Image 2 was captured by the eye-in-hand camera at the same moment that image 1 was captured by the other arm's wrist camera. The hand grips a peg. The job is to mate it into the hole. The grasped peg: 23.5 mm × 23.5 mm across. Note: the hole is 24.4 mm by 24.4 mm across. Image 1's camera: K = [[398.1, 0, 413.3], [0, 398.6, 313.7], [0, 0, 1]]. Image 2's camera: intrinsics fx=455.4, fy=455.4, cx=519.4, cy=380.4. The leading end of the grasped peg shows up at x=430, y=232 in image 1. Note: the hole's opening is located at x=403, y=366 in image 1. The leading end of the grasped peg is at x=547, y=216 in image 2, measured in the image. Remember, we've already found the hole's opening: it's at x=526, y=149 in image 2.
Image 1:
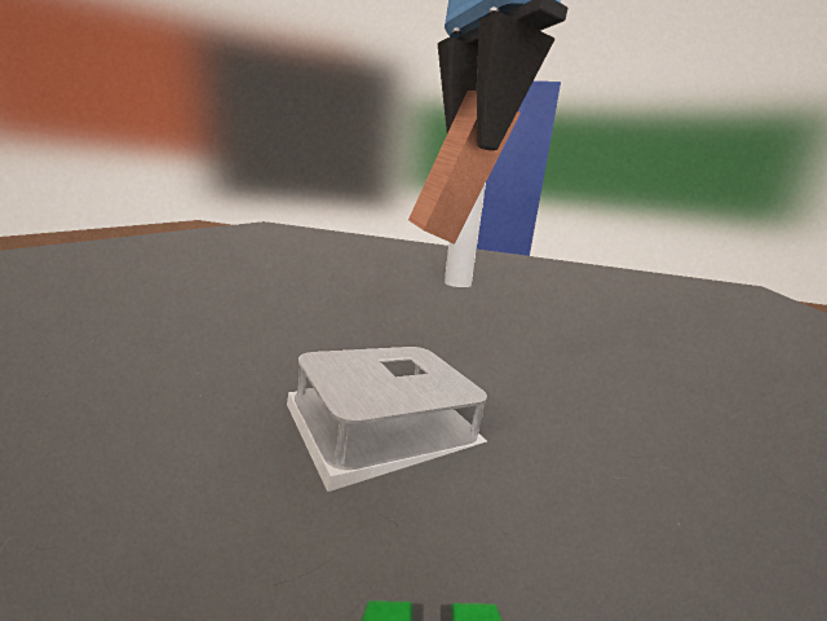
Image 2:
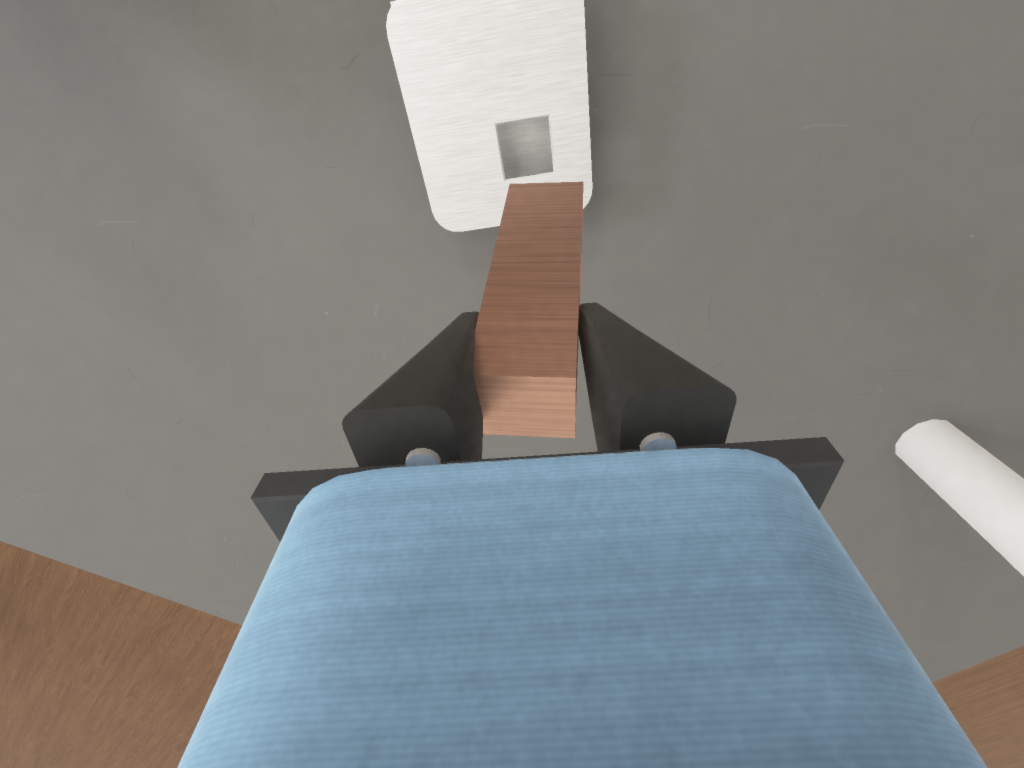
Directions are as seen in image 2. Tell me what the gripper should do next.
Swing the peg's tail end 7 degrees to the right and 15 degrees toward the top of the picture, pivoting on its tip. Roll it 4 degrees anticlockwise, as seen from its tail end. Move the peg 4.8 mm to the left and 4.9 mm toward the top of the picture. Then push it straight in.
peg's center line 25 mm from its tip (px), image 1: x=449, y=193
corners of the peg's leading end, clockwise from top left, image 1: x=407, y=220, x=437, y=233, x=454, y=244, x=423, y=230
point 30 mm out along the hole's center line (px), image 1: x=411, y=323
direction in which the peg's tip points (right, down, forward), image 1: [-0.43, 0.86, 0.27]
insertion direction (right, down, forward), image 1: [-0.16, 0.95, 0.27]
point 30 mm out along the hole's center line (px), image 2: x=528, y=163
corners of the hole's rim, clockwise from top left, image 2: x=497, y=125, x=548, y=116, x=553, y=172, x=505, y=180
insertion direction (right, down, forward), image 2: [-0.02, -0.60, 0.80]
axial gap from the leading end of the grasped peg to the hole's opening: 87.6 mm
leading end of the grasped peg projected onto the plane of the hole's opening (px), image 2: x=535, y=160
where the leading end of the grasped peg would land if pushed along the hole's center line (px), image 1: x=408, y=363
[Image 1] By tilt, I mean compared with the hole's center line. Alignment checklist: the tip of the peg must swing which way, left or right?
right
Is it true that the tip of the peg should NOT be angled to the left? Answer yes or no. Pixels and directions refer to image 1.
yes
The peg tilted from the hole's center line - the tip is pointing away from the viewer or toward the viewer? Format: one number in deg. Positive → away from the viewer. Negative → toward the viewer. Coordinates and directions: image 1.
0
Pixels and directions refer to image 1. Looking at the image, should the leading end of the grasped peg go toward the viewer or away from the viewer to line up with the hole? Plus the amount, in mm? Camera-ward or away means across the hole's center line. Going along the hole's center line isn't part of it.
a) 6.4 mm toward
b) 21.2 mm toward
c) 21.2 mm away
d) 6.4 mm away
a
